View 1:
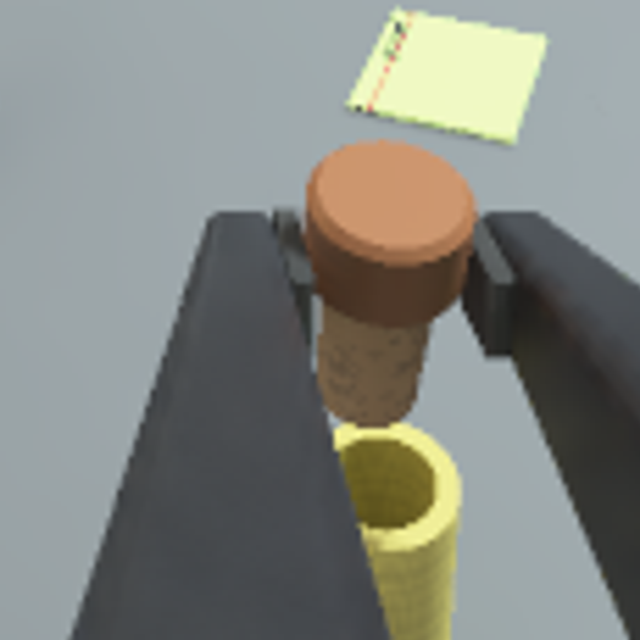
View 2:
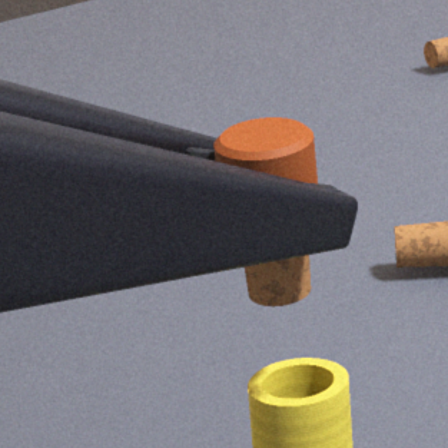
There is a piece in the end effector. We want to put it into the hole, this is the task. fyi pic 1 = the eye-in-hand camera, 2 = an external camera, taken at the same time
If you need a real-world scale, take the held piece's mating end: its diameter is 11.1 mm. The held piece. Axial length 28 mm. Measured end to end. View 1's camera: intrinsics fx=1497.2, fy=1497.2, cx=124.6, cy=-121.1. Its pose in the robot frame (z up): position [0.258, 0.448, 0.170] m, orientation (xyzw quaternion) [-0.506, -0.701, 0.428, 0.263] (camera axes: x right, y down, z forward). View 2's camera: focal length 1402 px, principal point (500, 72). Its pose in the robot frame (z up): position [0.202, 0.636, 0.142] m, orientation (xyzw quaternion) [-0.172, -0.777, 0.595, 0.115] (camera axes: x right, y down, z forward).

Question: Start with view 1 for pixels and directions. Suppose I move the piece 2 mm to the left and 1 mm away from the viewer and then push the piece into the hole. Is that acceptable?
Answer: Not yet. That move goes the wrong way. Swing the piece's upper end 4.0° to the left and 3.5° away from the viewer, pivoting on its leading end. Move the piece 2 mm to the right and 1 mm away from the viewer. Then guide it straight in.
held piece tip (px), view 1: (366, 386)
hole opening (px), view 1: (381, 482)
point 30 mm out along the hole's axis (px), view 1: (387, 278)
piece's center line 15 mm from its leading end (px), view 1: (379, 287)
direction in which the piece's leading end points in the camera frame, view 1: [0.01, 0.83, 0.56]
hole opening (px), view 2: (298, 381)
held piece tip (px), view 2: (279, 290)
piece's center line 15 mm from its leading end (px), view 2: (271, 208)
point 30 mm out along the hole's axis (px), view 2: (286, 212)
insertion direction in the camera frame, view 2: [0.03, 0.96, 0.27]
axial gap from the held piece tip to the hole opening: 16 mm
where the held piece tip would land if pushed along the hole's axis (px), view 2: (286, 379)
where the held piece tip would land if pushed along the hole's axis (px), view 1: (364, 490)
